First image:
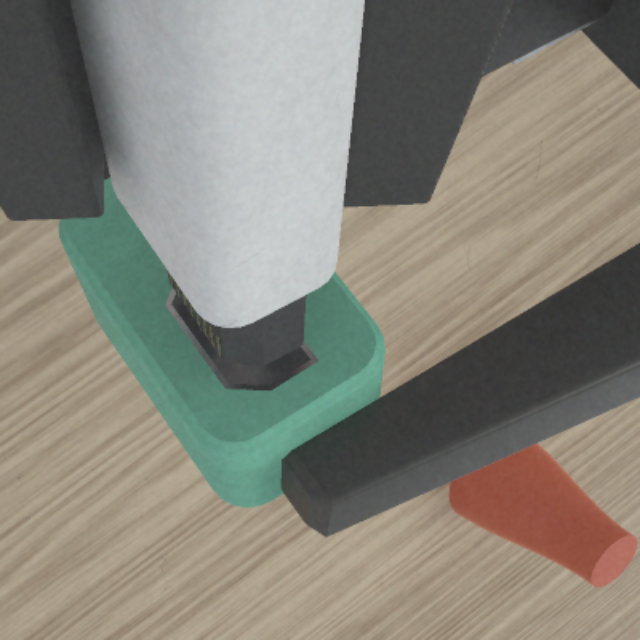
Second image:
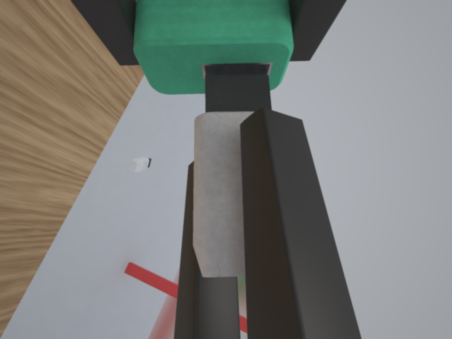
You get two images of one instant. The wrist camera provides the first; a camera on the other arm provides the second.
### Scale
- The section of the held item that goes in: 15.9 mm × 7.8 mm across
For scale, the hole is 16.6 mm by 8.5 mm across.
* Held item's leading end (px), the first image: (229, 306)
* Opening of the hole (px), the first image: (233, 323)
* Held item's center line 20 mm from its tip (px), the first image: (218, 157)
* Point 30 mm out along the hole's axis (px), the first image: (191, 97)
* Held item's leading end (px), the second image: (236, 84)
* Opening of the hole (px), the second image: (236, 74)
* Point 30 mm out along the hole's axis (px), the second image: (241, 185)
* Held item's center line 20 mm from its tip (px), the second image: (239, 154)
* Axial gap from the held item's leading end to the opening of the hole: 2.8 mm
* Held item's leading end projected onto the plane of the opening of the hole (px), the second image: (235, 74)
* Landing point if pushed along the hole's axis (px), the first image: (232, 321)

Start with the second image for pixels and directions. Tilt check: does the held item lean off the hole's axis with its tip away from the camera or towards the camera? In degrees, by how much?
4° away

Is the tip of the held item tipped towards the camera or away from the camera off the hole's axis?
Away

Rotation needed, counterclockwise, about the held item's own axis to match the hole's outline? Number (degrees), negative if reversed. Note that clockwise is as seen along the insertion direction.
+1

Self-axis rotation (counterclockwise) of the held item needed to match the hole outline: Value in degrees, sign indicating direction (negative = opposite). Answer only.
+1
